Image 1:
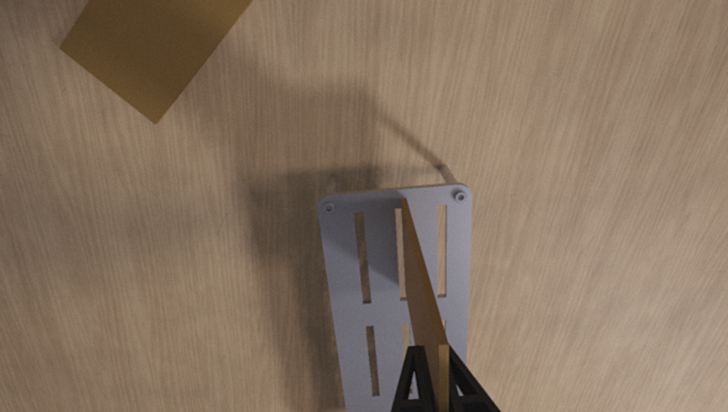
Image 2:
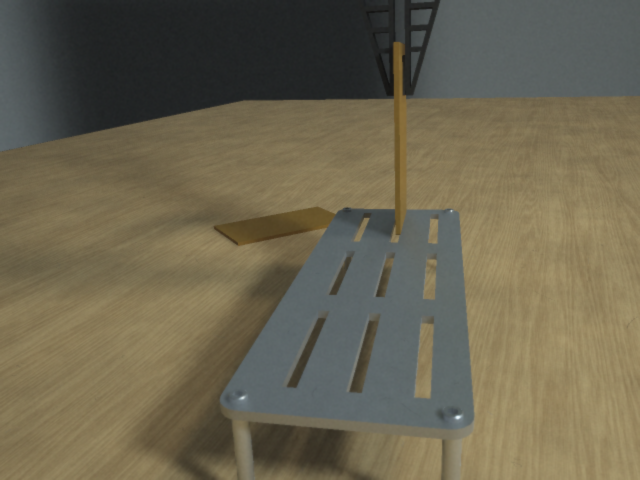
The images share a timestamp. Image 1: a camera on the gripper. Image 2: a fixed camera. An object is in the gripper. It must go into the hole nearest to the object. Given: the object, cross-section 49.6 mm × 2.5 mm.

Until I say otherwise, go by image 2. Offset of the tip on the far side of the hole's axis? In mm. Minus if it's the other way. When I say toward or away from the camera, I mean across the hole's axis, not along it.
5.8

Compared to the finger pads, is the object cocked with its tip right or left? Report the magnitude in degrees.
0°
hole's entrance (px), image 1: (402,257)
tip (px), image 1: (405,246)
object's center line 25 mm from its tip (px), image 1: (412,276)
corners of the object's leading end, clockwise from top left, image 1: (400,198), (406,197), (410,290), (405,291)
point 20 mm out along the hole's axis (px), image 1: (407,282)
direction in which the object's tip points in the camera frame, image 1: [-0.01, -0.39, 0.92]
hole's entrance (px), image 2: (397,226)
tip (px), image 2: (401,222)
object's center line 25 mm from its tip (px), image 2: (401,176)
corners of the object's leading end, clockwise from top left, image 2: (402,210), (406,210), (400,235), (395,235)
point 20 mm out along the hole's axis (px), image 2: (397,189)
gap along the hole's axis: 0.8 mm
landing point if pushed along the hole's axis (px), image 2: (401,223)
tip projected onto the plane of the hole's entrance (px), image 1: (405,246)
